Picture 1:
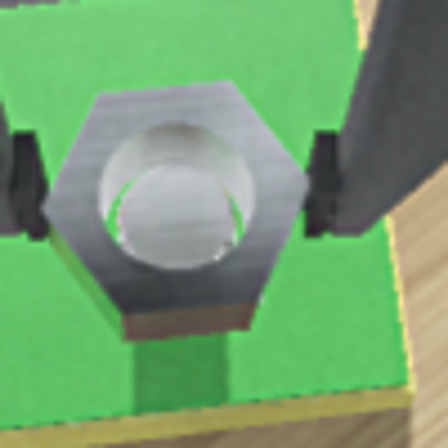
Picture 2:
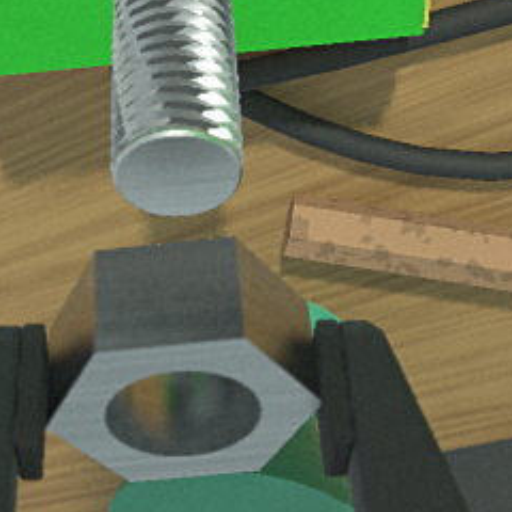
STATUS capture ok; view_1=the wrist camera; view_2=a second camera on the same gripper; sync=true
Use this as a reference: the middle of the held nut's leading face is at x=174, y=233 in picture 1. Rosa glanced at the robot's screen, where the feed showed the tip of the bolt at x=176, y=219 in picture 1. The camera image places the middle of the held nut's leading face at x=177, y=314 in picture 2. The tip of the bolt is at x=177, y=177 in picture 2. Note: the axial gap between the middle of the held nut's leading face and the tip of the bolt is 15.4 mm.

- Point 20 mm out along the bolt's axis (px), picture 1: x=177, y=174
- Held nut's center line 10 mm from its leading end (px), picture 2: x=181, y=387
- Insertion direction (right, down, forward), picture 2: [-0.01, -0.80, 0.59]
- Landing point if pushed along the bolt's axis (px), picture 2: x=174, y=208
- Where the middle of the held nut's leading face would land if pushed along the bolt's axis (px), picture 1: x=174, y=262

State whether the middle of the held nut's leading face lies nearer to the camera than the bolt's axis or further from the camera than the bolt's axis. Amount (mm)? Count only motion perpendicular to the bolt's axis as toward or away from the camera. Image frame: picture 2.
Further, 5.8 mm

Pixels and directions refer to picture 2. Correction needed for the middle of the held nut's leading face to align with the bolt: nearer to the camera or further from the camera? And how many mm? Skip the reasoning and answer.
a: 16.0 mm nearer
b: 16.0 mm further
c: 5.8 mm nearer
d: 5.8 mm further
c

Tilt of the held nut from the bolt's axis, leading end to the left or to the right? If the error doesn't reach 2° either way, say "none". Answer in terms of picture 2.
none

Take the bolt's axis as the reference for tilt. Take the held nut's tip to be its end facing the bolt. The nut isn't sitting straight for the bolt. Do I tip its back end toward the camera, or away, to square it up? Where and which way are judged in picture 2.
Away
